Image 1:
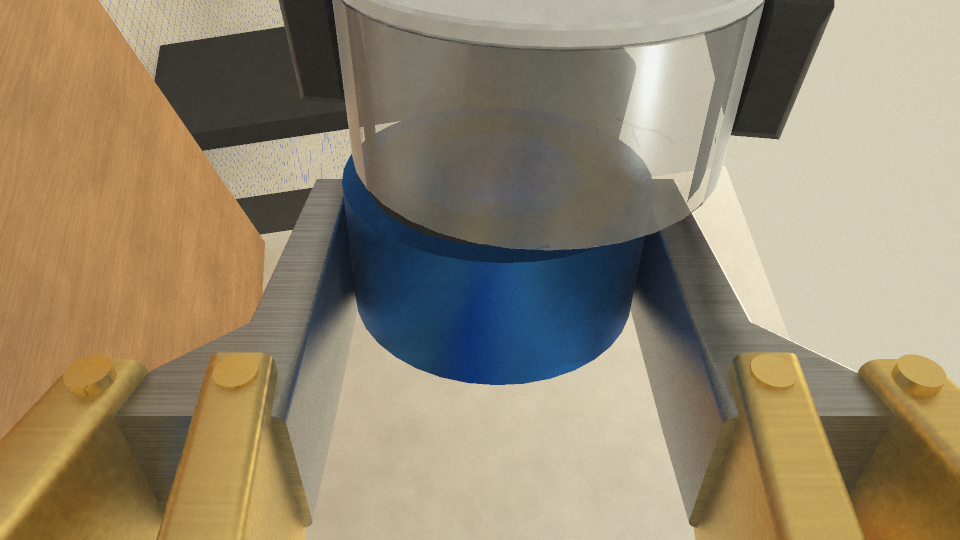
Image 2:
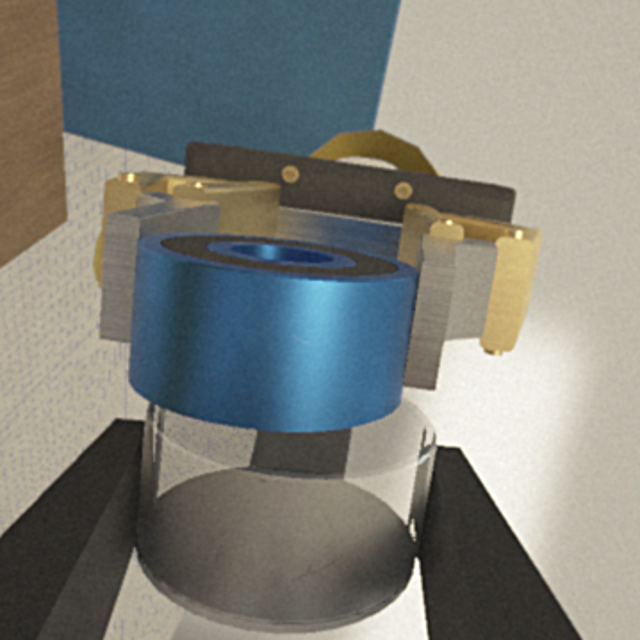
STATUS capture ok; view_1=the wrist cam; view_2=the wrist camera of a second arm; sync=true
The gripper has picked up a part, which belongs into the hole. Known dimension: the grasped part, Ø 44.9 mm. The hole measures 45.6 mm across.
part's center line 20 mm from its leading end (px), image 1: (493, 278)
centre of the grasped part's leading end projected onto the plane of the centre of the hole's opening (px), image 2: (264, 413)
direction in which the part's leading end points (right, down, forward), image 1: [0.02, -0.80, -0.61]
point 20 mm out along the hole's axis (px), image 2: (310, 300)
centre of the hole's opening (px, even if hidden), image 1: (534, 143)
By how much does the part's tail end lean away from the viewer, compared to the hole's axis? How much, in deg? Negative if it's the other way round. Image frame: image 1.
-1
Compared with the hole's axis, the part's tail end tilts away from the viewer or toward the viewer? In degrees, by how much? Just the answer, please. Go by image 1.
toward, 1°
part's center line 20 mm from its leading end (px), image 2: (281, 262)
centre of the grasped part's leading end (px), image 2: (269, 379)
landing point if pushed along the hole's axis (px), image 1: (498, 133)
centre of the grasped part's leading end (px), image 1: (497, 171)
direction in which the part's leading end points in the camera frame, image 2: [-0.13, 0.98, 0.17]
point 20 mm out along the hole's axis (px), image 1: (527, 258)
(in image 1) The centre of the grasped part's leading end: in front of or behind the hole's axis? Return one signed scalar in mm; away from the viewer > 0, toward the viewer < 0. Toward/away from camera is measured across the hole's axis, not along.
2.5
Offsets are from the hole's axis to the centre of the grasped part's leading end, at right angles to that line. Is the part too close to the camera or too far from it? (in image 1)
Too far
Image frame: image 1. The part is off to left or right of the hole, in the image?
Left
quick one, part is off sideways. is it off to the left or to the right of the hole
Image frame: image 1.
to the left
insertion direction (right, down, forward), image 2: [-0.14, 0.97, 0.19]
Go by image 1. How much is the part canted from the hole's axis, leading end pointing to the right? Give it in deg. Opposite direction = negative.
1
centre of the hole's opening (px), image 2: (296, 411)
